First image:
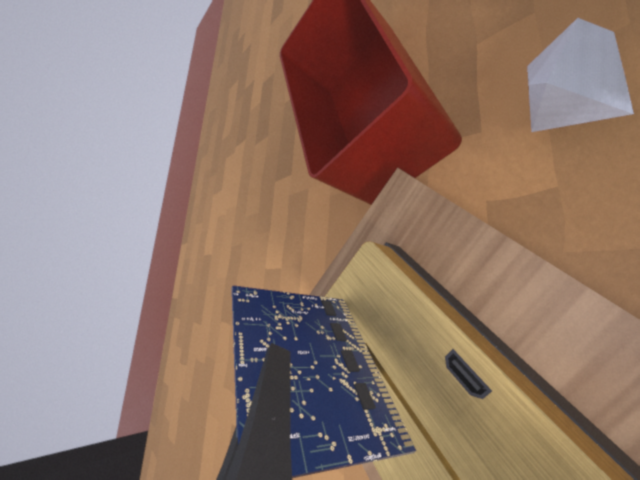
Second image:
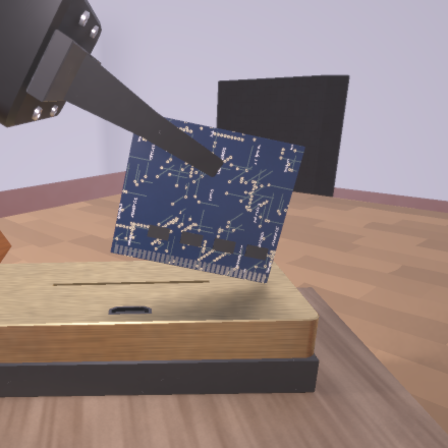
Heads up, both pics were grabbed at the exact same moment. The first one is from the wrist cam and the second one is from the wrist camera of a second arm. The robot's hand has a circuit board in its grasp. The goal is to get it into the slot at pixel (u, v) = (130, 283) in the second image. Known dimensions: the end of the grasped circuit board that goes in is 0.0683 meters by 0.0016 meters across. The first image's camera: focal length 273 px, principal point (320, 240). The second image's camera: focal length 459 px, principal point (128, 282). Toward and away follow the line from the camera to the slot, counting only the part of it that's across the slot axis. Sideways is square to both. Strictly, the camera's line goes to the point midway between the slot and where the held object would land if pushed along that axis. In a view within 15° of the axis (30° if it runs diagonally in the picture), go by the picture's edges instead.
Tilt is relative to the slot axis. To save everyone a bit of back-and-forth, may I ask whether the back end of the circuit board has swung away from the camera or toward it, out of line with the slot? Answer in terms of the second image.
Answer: Away
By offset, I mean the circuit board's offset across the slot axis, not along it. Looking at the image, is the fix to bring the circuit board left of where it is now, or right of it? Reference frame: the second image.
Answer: The fix is to bring it left.
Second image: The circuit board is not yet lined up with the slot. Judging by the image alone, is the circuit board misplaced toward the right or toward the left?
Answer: Toward the right
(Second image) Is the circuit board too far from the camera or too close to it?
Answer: Too close to the camera, by 2.7 mm.
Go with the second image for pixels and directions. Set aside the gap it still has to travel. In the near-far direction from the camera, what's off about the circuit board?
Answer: It's too near the camera.
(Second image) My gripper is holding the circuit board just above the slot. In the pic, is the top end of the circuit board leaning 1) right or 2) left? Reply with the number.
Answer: 1
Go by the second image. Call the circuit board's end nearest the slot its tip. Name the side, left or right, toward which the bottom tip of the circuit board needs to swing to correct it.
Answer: right
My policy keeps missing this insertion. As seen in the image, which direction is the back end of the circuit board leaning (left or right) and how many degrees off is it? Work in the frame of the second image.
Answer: Right, 12 degrees
